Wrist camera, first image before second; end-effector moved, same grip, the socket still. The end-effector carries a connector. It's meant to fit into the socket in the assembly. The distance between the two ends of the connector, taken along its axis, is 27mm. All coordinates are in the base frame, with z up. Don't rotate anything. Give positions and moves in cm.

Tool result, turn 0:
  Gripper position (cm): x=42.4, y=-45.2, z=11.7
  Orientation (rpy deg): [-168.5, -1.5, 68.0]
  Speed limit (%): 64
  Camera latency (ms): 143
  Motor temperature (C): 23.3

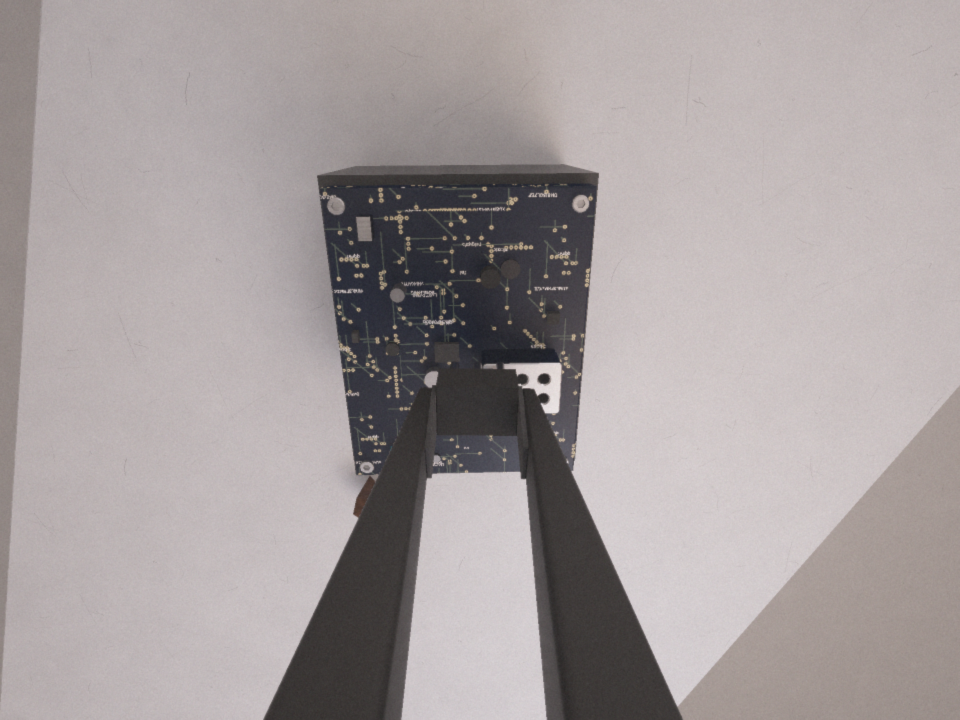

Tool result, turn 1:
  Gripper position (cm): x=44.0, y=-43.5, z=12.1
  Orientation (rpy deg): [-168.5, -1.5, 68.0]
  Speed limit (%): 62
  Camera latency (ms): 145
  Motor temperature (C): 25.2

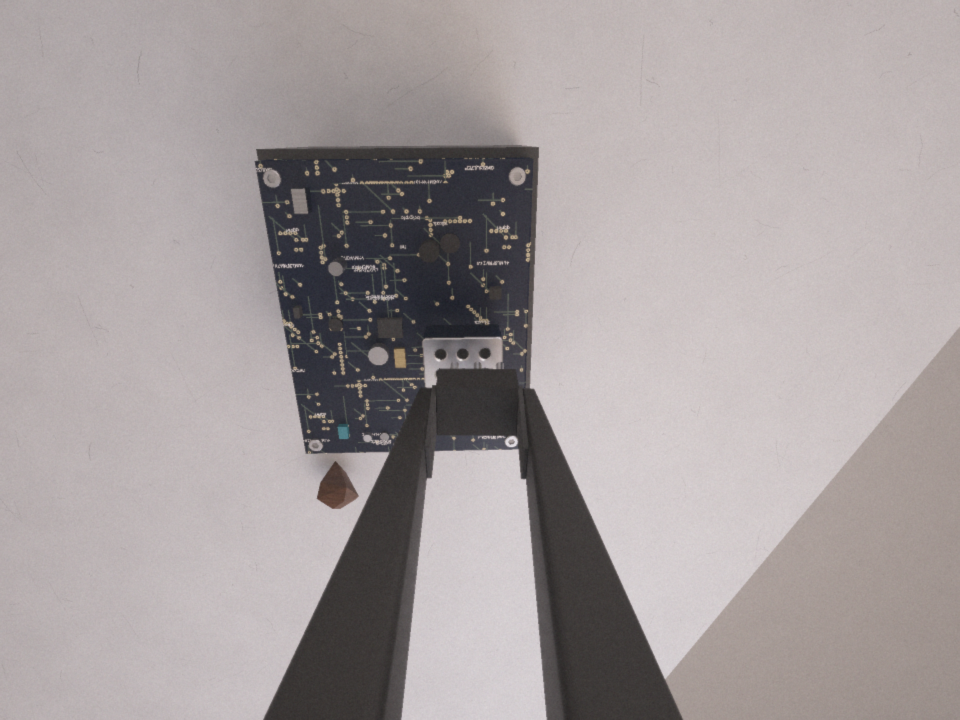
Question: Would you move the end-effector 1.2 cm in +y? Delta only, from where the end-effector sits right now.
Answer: x=0.0, y=1.2, z=0.0
